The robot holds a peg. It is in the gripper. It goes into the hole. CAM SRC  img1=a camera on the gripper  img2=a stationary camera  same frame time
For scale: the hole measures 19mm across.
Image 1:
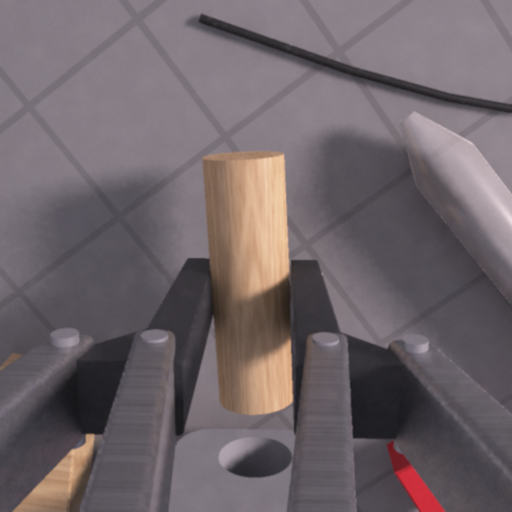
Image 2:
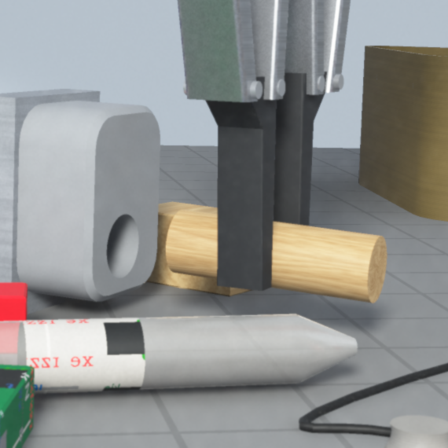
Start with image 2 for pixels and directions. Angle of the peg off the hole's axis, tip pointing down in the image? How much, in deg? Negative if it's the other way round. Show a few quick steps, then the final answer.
Tip at [179, 241]
50 mm back along its center line: [344, 264]
If it were straight, that would be at [341, 260]
The difference has a component of 3.8 px down in the image
At about 3.66 px/mm, that's 3.8 / 3.66 = 1.0 mm
Its back end leans asin(1.0 / 50) = 1° that way, so its tip points up in the image
So: -1
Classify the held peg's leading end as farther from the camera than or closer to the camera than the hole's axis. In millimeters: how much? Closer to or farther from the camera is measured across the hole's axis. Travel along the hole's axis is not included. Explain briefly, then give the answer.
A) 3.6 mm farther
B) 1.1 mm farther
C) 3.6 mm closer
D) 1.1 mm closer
Image 2: tip at [179, 241], hole at [122, 246]
Image 1: tip at [257, 397], hole at [255, 456]
Let g be the gap along the axis, d the offset away from image 2's camera, and s the offset downward in image 2
s ≈ -3.4 mm
In image 2 it looks 15.9 mm out along the axis: 0.87 g + 0.49 d = 15.9
In image 1 it looks 0.3 mm across the axis (right is positive): -0.97 d + 0.22 s = 0.3
Solving: g = 18.9 mm, d = -1.1 mm
So: D
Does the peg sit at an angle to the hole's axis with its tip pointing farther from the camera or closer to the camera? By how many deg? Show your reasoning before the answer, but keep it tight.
If it were straight, the peg would be seen about 63° from end-on
It's seen about 67° from end-on
Its back end leans 67 - 63 = 4° farther from the camera, so its tip points closer to the camera
So: closer, 4°
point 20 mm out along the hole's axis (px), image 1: [256, 385]
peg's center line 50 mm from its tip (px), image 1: [245, 196]
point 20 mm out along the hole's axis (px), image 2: [183, 253]
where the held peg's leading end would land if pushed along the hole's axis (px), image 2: [122, 234]
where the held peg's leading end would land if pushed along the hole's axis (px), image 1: [256, 464]
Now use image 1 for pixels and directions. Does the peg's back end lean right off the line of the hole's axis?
no
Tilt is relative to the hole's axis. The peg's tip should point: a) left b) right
a
